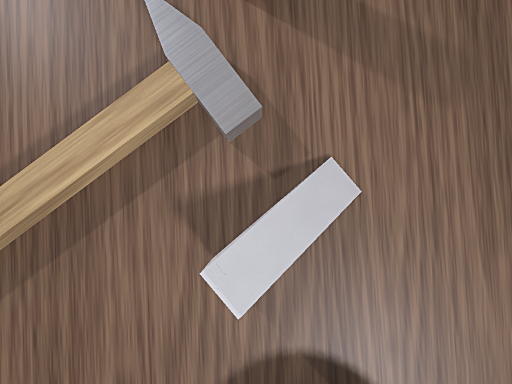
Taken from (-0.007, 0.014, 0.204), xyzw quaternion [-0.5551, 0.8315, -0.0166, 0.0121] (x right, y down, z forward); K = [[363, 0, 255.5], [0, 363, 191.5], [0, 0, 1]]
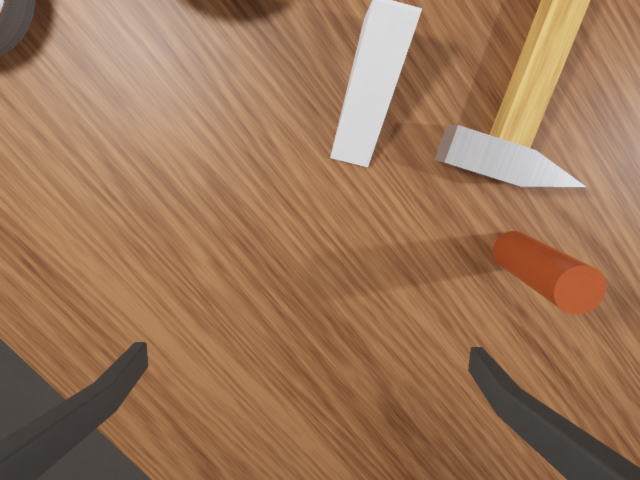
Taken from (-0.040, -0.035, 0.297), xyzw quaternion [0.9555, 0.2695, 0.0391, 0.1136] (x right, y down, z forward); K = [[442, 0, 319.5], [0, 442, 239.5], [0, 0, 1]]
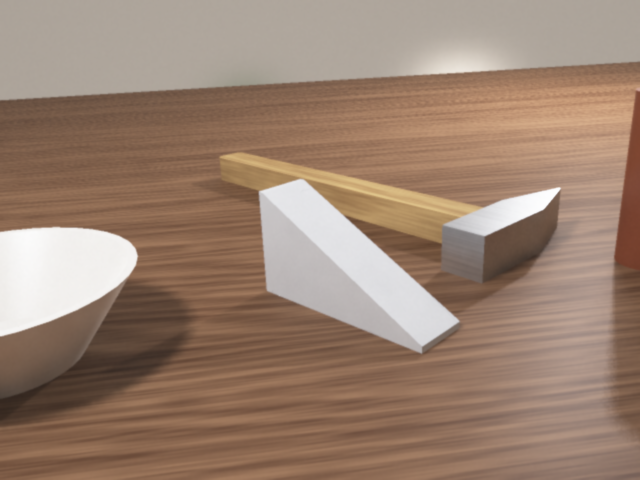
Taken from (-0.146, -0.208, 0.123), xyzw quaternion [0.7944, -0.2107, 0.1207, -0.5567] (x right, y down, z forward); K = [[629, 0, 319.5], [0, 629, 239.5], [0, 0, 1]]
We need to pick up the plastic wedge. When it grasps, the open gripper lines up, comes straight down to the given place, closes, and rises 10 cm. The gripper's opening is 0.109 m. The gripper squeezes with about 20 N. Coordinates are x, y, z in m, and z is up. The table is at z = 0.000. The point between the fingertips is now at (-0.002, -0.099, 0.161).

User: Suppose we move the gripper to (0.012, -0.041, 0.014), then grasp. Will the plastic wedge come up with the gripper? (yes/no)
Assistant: no

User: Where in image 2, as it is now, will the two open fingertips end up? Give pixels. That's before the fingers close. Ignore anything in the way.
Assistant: (292, 181) and (462, 185)

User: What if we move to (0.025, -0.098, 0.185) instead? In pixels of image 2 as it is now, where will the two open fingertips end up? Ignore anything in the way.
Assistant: (203, 436) and (572, 440)

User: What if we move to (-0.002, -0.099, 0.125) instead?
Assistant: (179, 312) and (439, 316)
